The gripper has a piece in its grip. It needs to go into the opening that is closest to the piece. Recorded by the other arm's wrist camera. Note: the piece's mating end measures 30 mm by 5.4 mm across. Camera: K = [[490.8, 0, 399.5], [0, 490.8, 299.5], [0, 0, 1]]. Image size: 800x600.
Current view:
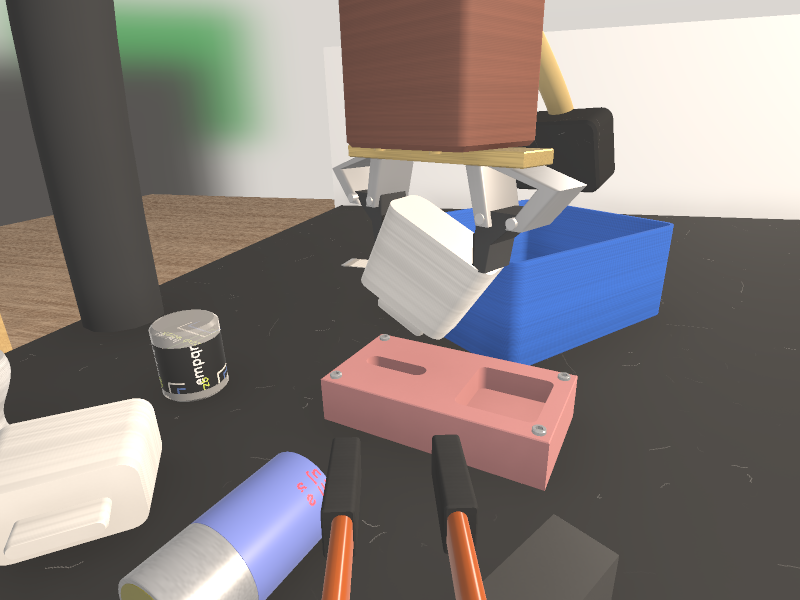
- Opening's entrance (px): [395, 365]
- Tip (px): [399, 319]
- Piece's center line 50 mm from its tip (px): [443, 242]
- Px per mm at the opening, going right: 1.9
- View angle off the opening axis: 61.4°
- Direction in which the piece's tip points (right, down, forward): [-0.42, 0.74, 0.52]
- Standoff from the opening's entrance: 0.021 m
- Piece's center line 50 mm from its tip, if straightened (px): [396, 225]
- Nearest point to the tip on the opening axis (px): [394, 327]
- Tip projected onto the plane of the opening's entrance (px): [400, 355]
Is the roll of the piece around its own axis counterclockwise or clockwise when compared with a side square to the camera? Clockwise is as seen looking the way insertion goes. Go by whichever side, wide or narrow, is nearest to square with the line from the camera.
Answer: Clockwise
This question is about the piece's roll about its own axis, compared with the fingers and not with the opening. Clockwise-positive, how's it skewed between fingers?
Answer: -20.4°
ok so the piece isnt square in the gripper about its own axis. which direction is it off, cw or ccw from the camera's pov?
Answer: ccw
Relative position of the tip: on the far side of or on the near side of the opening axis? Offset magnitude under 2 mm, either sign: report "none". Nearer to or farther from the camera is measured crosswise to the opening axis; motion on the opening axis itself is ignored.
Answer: Far side
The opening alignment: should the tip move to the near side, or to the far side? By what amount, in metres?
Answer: Near side, 0.011 m
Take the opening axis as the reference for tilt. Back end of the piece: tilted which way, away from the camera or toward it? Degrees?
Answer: Toward the camera, 15.0°
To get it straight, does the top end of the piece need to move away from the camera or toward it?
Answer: Away
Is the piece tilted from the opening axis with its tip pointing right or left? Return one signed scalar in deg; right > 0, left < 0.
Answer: -26.1
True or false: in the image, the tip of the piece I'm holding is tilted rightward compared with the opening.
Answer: False
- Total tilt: 29.8°
